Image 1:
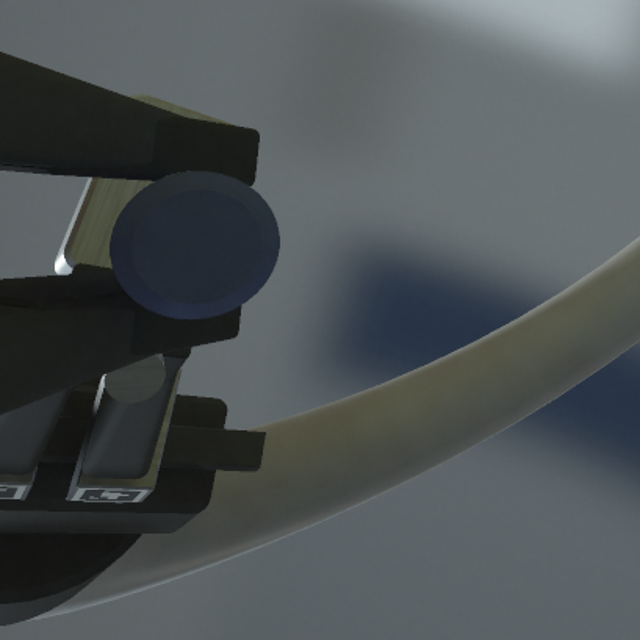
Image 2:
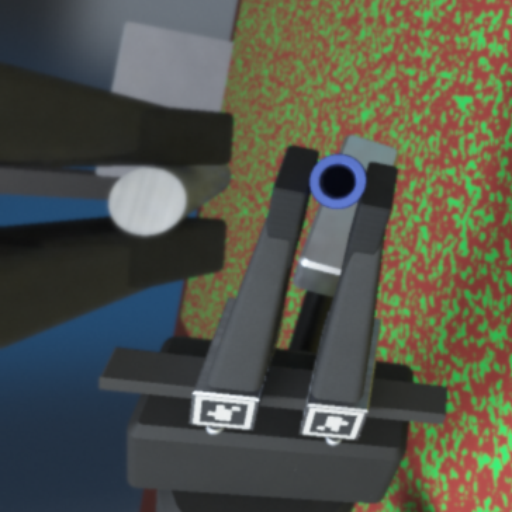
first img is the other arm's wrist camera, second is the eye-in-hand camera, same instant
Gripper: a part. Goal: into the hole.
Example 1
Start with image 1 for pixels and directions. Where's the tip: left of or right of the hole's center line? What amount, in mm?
left, 6.3 mm
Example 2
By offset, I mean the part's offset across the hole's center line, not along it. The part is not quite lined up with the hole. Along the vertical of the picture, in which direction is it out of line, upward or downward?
Downward
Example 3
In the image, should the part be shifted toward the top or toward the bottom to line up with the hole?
Toward the top
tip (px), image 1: (135, 377)
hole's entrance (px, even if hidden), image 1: (186, 223)
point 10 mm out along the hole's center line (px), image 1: (184, 218)
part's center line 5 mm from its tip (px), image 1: (134, 367)
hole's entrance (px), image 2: (338, 181)
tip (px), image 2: (210, 176)
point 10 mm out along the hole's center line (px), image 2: (337, 181)
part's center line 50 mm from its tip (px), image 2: (165, 194)
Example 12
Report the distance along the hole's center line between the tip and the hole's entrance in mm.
Can't tell exactly from this far: probably 0 to 13 mm. A closer look would help.
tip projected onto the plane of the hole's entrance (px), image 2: (219, 176)
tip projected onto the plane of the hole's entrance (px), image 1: (133, 395)
